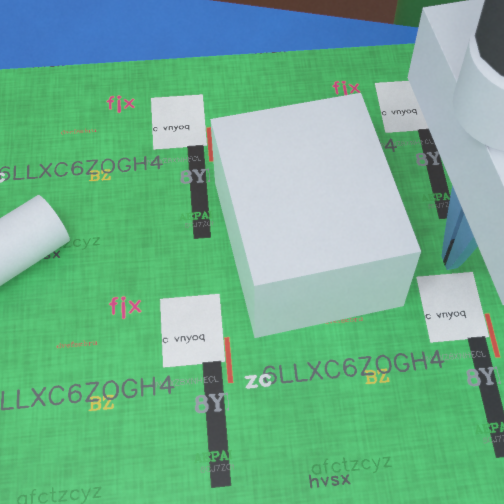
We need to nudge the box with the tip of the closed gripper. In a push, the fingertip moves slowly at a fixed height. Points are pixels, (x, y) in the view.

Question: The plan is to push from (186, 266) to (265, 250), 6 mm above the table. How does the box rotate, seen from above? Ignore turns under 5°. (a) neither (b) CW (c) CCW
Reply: a
